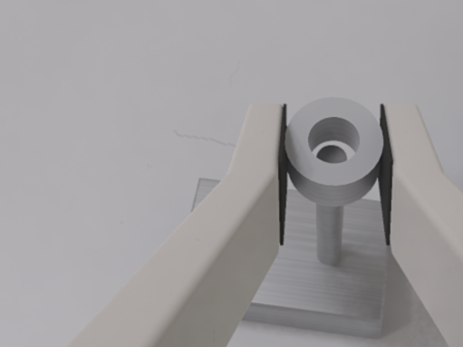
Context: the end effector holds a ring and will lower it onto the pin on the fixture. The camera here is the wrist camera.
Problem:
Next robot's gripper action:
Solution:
It's lined up and straight, so push it straight on.
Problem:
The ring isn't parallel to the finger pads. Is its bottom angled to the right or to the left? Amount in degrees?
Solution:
0 deg
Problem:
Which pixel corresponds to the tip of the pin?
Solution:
(331, 158)
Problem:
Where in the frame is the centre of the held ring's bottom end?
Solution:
(333, 162)
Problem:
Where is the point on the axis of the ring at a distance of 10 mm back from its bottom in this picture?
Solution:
(333, 143)
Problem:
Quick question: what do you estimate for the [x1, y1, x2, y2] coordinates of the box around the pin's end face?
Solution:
[315, 144, 347, 173]
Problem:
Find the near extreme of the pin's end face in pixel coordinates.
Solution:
(331, 173)
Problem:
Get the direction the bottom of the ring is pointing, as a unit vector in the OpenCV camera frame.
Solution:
[0.01, 0.56, 0.83]
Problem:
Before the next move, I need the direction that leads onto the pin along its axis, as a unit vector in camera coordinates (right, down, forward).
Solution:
[0.00, 0.57, 0.82]
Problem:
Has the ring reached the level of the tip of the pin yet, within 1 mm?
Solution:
Yes
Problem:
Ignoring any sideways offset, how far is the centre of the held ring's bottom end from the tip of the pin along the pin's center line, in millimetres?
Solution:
0 mm
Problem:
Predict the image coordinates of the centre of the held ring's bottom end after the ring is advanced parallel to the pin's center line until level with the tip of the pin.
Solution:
(333, 163)
